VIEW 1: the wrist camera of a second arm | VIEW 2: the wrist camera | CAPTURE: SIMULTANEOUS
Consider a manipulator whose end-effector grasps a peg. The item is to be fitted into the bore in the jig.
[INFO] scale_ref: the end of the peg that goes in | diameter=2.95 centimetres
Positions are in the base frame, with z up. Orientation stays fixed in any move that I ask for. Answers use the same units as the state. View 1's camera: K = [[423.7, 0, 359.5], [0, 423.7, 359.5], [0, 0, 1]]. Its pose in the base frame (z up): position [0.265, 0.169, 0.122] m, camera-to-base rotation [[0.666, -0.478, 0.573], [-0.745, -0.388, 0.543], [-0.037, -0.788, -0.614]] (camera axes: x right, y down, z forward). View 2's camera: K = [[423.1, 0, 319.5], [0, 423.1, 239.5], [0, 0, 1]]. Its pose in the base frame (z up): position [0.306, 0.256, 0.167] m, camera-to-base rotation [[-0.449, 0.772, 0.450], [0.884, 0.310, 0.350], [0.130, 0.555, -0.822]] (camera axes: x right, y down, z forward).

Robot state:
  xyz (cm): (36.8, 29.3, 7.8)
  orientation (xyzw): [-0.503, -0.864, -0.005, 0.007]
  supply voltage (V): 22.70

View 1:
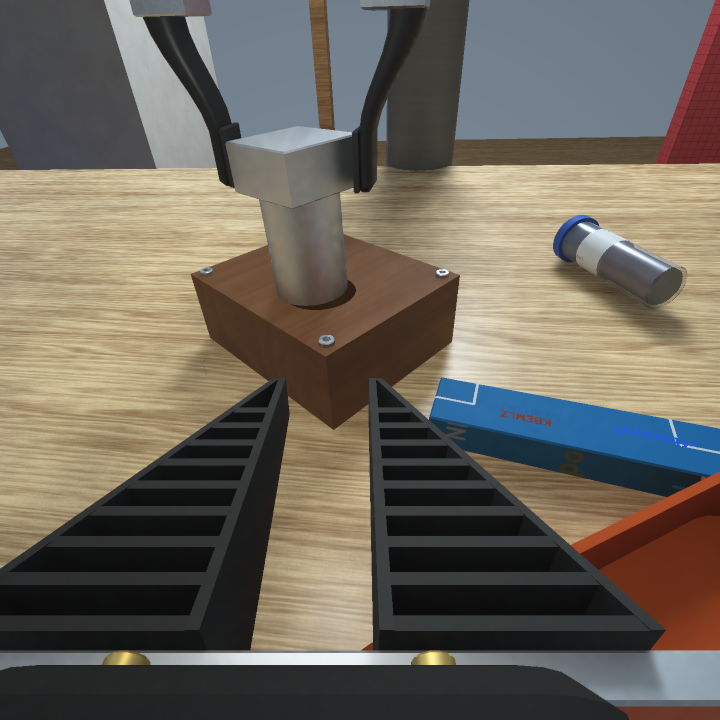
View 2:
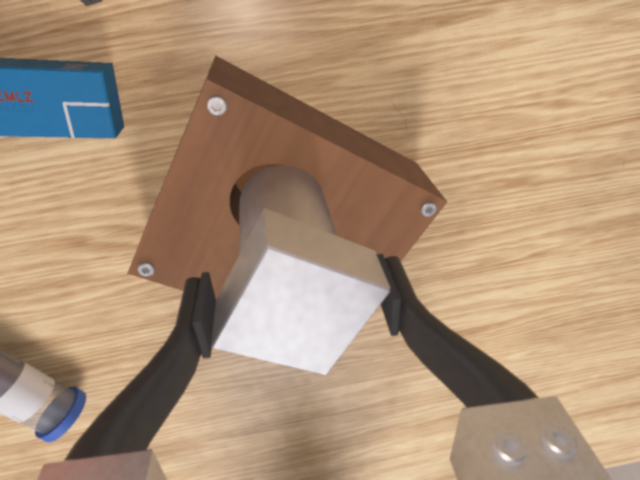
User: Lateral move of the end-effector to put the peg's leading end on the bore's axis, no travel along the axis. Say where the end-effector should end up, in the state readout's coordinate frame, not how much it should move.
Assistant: (36.9, 29.0, 7.8)

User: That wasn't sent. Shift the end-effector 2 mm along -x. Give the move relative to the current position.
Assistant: (-0.2, 0.0, 0.0)
